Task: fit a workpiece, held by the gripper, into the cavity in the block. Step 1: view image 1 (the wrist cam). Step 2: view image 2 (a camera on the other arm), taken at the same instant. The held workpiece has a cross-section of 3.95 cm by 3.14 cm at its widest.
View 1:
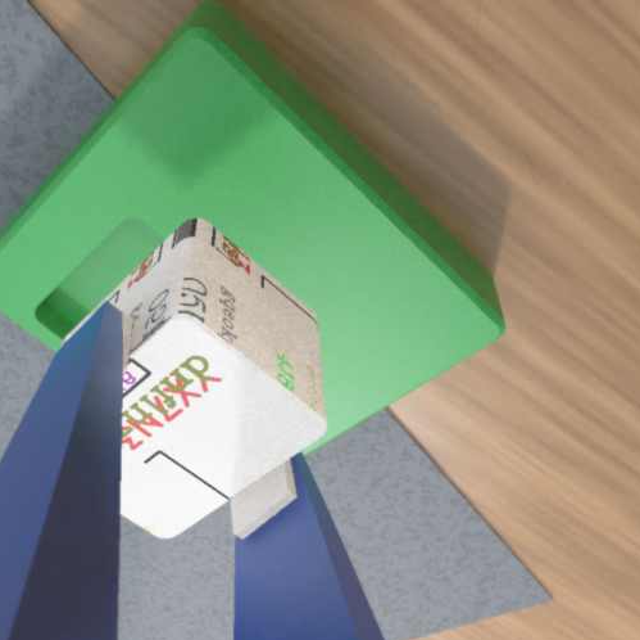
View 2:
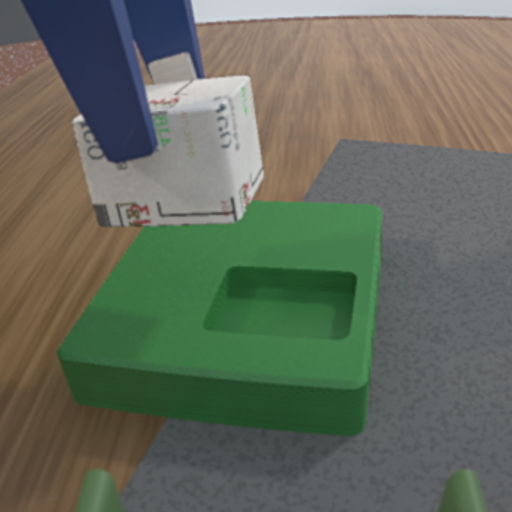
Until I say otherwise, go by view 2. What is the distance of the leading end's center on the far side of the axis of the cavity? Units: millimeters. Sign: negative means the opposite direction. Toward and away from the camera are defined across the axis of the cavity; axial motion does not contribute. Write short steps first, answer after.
View 2: leading end at [183, 200], cavity at [283, 299]
View 1: leading end at [186, 331], cavity at [131, 309]
Let g be the gap along the axis, d the offset away from view 2's camera, and s the offset to the right in view 2
s ≈ -24.4 mm
In view 2 it looks 28.4 mm out along the axis: 0.81 g + 0.59 d + 0.05 s = 28.4
In view 1 it looks 11.1 mm across the axis (right is positive): 0.99 d - 0.1 s = 11.1
Solving: g = 30.2 mm, d = 8.7 mm
Final answer: +8.7
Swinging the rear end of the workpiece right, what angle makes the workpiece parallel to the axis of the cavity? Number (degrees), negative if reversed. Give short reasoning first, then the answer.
Leading end at [183, 200]
20 mm back along its center line: [169, 129]
If it were straight, that would be at [173, 130]
The difference has a component of 4.3 px left
At about 3.87 px/mm, that's 4.3 / 3.87 = 1.1 mm
Its rear end leans asin(1.1 / 20) = 3° that way, so its leading end points right
Final answer: +3
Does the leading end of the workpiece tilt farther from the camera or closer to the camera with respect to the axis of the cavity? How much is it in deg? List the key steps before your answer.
If it were straight, the workpiece would be seen about 64° from end-on
It's seen about 68° from end-on
Its rear end leans 68 - 64 = 4° farther from the camera, so its leading end points closer to the camera
Final answer: Closer, 4 deg
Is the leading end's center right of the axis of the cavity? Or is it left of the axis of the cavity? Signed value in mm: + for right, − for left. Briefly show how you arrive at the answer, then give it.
Leading end at [183, 200], cavity at [283, 299]
Gap along the axis ≈ 30.5 mm
Pushed straight in, it lands at [197, 292]
Its miss has a component of 84.4 px left
Scale that way ≈ 3.46 px/mm
Offset = 84.4 / 3.46 = 24.4 mm
Final answer: -24.4
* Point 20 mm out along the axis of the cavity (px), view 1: [111, 363]
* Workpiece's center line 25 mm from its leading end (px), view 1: [174, 423]
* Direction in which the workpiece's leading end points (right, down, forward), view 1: [0.08, -0.60, 0.79]
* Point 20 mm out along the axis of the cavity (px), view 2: [279, 239]
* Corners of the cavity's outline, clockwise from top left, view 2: [228, 265], [358, 271], [349, 340], [199, 330]
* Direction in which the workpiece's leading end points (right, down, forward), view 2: [0.12, 0.88, 0.46]
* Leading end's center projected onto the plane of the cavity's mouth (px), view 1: [208, 246]
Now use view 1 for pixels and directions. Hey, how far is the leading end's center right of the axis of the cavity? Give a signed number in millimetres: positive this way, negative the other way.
+12.3
